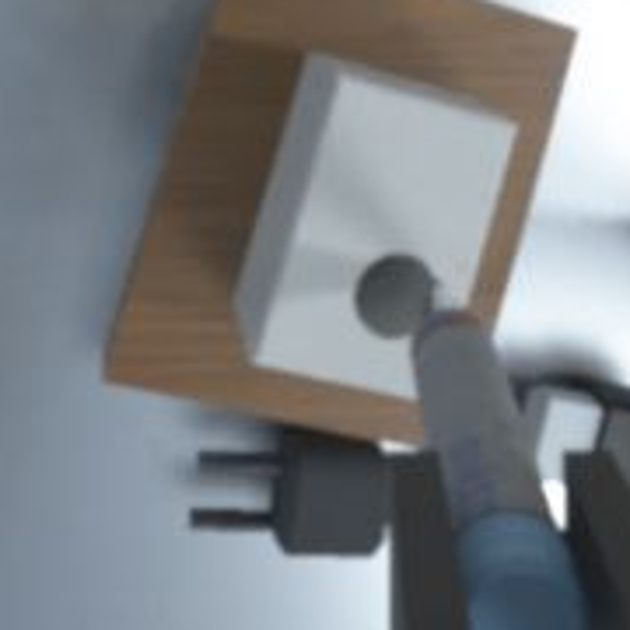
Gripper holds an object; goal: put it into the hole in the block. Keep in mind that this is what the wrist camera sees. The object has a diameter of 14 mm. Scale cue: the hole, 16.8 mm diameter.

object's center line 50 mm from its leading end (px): x=467, y=409
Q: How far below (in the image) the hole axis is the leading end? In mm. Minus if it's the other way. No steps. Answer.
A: -3
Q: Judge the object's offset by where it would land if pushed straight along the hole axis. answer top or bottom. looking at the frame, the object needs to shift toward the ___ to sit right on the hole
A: bottom
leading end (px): x=435, y=281
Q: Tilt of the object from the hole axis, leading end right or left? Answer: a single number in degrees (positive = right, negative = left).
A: 11.8
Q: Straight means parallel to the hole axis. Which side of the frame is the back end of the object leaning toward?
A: Left
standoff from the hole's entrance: 3 mm
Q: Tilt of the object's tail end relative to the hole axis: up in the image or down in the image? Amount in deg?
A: down, 0.4°
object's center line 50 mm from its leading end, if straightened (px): x=536, y=403
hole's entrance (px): x=395, y=296
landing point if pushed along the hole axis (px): x=431, y=276
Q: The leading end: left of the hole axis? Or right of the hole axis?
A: right
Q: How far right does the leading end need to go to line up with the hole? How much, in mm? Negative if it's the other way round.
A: -7
